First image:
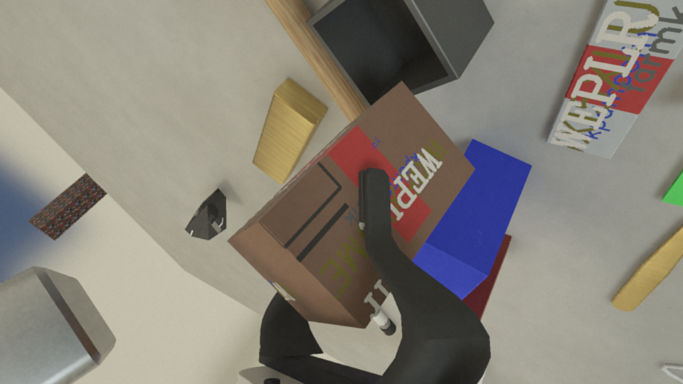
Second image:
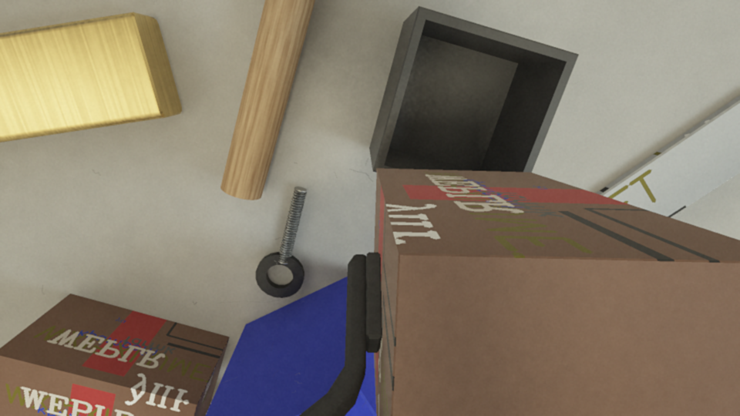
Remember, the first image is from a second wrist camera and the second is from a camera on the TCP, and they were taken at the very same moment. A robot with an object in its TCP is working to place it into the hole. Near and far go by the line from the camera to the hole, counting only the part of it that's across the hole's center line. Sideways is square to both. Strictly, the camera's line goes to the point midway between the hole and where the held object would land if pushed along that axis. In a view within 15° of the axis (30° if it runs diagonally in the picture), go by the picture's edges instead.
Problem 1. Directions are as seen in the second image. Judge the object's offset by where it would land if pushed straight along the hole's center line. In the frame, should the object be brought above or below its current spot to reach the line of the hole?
Above
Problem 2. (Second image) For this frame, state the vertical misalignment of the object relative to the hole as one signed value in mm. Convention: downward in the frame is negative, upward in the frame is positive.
-30 mm
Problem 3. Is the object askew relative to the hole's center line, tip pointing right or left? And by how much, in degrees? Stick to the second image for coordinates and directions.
1° right
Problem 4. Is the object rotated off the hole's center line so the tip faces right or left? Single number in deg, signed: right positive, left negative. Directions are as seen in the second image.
+1
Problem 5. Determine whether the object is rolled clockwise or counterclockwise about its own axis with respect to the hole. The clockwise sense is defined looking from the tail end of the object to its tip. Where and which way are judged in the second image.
counterclockwise
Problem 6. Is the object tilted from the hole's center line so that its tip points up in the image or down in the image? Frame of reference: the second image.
down
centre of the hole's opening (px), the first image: [377, 49]
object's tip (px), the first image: [404, 145]
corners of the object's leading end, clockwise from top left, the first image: [346, 126], [402, 80], [475, 168], [406, 194]
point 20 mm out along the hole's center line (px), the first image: [348, 81]
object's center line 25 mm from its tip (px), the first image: [366, 189]
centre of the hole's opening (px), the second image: [472, 115]
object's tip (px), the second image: [448, 244]
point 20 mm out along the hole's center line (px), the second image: [495, 124]
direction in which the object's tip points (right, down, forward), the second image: [-0.01, -0.22, 0.98]
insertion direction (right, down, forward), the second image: [-0.02, -0.32, 0.95]
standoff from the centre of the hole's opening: 17 mm
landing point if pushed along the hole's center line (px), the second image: [436, 221]
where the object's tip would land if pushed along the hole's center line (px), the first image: [423, 117]
